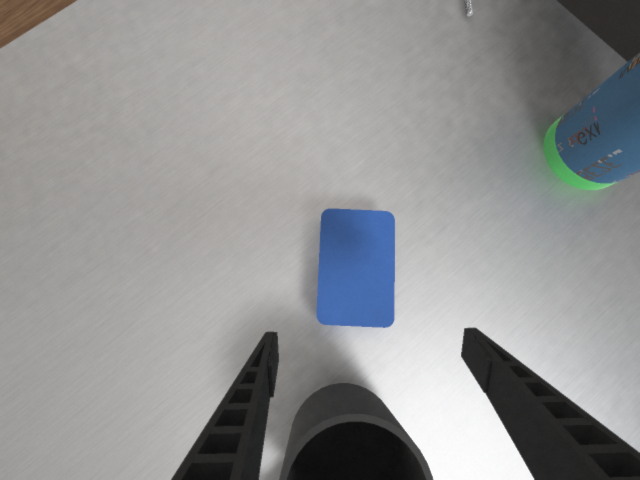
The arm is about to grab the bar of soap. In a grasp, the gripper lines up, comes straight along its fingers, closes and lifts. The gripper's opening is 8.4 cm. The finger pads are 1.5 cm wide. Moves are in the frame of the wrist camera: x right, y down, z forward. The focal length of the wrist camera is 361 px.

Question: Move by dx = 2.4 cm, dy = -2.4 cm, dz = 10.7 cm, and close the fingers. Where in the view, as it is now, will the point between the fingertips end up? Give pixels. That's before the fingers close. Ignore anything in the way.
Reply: [382, 270]

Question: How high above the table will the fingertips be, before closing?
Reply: 0.7 cm

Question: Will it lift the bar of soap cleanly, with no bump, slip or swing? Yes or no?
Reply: No

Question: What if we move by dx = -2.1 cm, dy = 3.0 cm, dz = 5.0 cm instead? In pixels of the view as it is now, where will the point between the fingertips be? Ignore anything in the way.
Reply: [323, 369]

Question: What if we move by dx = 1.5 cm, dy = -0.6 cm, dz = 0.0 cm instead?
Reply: [404, 330]

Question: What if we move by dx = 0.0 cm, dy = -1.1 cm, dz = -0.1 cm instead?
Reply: [370, 319]

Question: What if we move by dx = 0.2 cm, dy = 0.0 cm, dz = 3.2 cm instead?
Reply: [365, 326]
